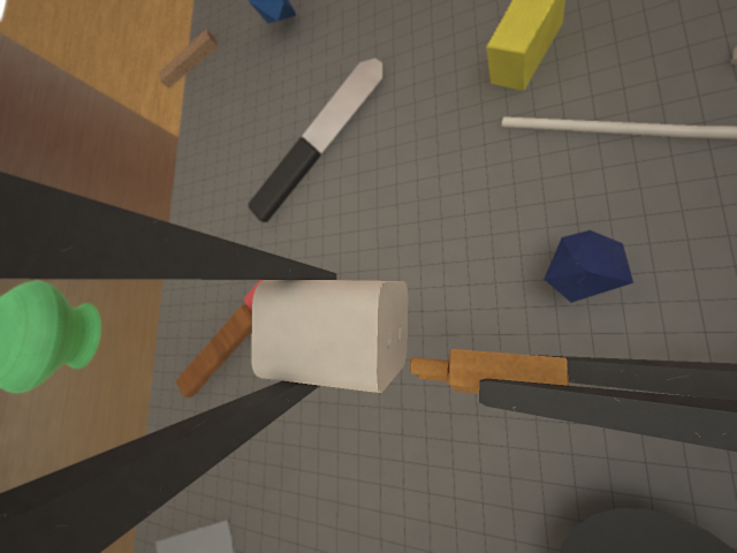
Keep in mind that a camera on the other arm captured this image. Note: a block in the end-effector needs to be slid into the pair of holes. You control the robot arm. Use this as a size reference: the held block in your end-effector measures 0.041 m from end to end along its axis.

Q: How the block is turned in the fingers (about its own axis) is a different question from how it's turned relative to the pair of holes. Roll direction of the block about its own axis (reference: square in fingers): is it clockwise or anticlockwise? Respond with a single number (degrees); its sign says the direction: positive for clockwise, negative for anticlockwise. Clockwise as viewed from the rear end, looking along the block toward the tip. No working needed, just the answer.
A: +20.9

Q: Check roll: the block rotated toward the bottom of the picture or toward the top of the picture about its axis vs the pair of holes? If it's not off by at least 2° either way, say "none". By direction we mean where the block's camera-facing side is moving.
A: up

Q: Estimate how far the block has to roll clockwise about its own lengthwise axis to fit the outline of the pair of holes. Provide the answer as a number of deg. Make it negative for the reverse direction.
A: -20.9

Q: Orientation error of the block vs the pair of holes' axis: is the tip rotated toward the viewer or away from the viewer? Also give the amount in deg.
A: 0.0°

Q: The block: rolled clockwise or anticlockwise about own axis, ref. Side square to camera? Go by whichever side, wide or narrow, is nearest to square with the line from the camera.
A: clockwise

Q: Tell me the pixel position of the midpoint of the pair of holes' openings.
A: (394, 336)

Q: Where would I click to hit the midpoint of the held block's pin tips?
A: (414, 368)

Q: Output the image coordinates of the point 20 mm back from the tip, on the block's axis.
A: (479, 374)

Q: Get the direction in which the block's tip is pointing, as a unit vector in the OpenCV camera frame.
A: [-0.95, -0.02, 0.30]

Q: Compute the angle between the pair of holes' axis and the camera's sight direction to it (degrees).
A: 77.3

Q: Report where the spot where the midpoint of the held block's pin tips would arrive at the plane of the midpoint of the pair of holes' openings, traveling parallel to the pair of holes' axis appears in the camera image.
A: (393, 366)
